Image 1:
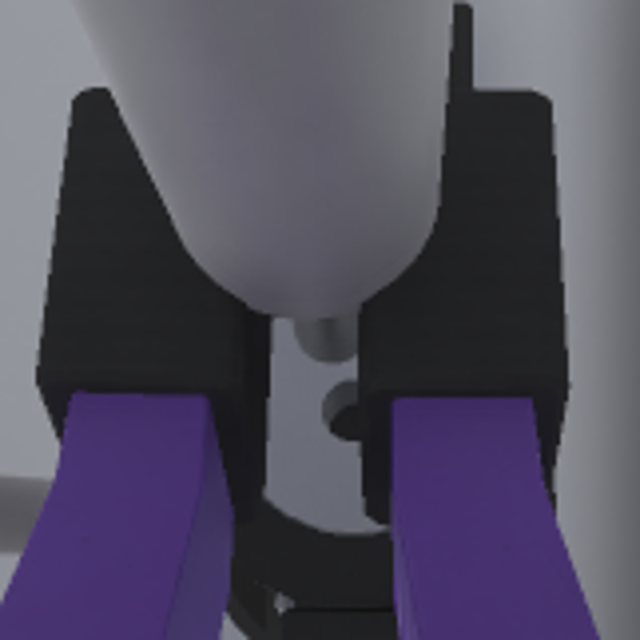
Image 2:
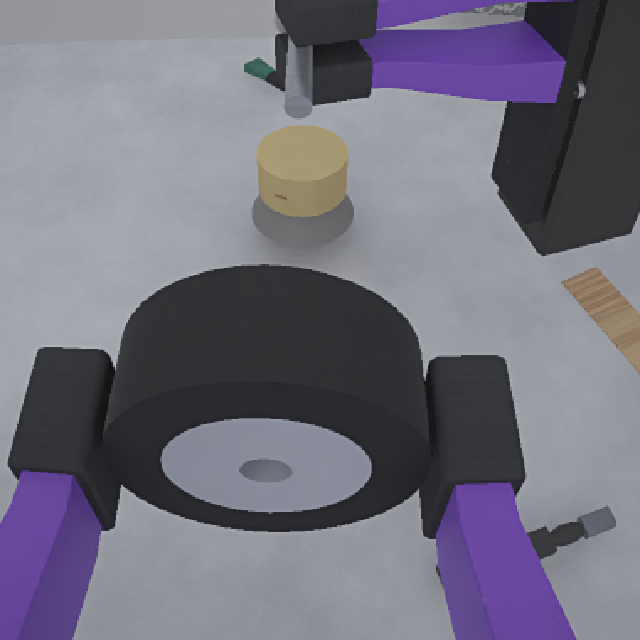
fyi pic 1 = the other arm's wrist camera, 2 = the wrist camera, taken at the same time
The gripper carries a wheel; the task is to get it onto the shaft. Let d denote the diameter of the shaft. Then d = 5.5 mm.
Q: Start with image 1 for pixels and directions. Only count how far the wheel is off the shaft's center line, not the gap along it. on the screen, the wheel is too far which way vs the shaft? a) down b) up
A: b
